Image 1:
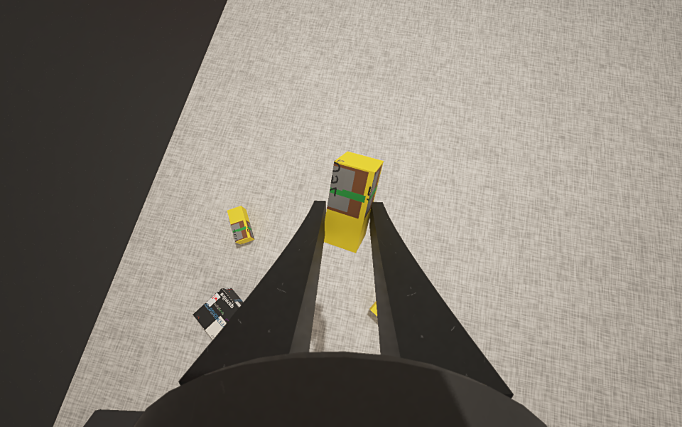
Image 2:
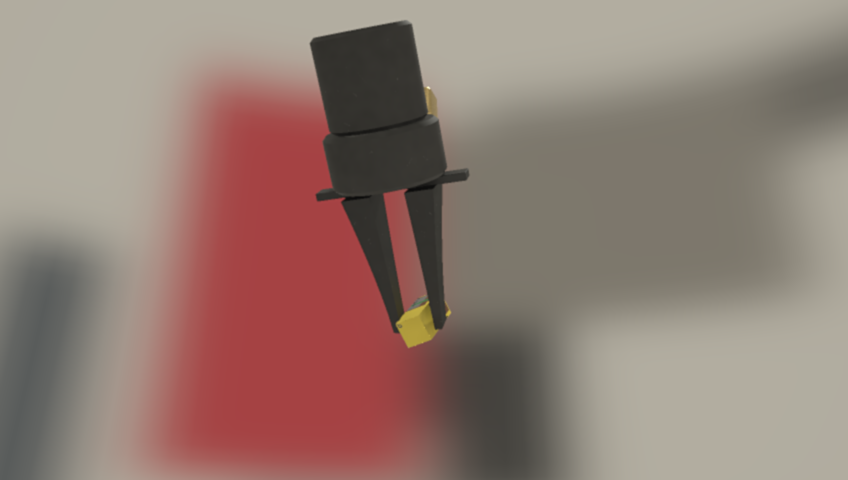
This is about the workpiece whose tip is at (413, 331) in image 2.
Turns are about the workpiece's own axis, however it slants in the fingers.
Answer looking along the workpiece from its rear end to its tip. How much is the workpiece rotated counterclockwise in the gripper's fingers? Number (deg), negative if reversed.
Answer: -17.6
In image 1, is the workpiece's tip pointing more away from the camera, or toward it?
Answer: Away
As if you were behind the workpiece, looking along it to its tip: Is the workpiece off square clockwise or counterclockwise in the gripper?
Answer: Clockwise
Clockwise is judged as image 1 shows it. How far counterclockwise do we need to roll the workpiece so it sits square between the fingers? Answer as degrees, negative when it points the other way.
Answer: 17.6
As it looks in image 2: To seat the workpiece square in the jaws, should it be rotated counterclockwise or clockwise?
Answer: Clockwise
